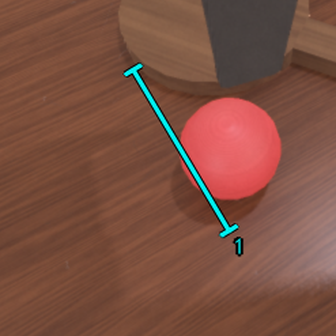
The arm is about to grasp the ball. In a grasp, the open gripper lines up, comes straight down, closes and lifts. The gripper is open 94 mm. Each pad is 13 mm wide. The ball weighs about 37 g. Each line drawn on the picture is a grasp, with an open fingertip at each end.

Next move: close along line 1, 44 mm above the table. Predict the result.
The fingers miss it, and close on air.
